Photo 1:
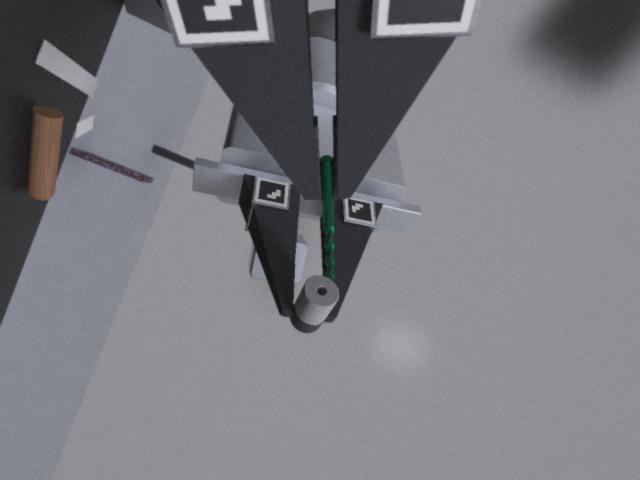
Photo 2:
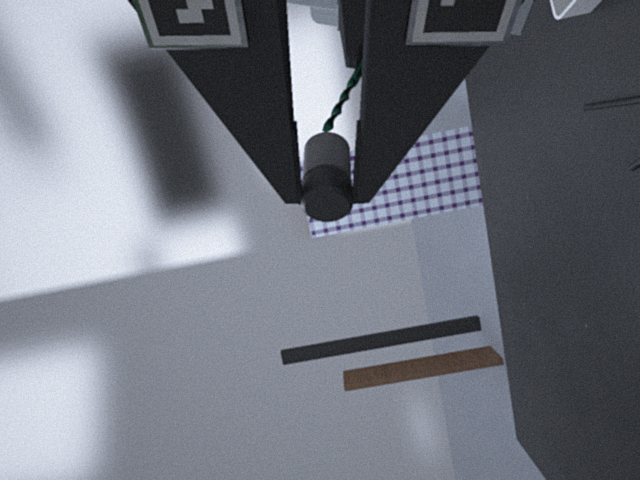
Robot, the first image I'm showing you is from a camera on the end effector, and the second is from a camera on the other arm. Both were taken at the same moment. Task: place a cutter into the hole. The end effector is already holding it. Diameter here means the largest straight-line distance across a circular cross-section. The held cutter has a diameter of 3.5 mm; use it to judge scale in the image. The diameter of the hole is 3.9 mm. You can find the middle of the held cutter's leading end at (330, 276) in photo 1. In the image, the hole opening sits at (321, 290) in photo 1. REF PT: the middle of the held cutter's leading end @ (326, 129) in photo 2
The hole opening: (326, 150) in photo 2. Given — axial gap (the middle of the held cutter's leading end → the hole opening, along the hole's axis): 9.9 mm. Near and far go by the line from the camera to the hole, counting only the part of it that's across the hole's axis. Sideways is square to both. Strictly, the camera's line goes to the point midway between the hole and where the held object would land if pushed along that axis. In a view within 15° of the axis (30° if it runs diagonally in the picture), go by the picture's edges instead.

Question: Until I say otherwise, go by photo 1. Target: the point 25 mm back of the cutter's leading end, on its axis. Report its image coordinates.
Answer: (328, 232)
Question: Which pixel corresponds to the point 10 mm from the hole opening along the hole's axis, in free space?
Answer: (330, 276)
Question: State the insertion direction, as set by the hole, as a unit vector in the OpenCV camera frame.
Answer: [-0.29, 0.60, 0.74]
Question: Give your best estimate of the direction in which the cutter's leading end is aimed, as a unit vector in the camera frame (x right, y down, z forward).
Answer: [0.04, 0.63, 0.78]
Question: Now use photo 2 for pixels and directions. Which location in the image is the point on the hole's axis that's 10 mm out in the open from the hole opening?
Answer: (326, 129)
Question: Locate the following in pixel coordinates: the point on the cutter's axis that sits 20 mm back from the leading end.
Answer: (345, 96)
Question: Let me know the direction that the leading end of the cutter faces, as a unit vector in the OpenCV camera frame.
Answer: [-0.34, 0.75, -0.56]
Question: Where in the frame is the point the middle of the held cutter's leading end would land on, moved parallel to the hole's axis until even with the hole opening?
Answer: (326, 149)
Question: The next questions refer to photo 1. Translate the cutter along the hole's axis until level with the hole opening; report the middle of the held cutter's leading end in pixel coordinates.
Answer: (321, 290)
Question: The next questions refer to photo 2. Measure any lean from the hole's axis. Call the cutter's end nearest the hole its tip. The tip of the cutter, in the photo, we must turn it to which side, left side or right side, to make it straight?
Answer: right
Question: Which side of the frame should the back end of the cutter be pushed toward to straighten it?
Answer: Left
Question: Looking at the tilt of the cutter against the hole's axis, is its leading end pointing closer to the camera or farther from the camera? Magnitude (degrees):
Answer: 0 degrees
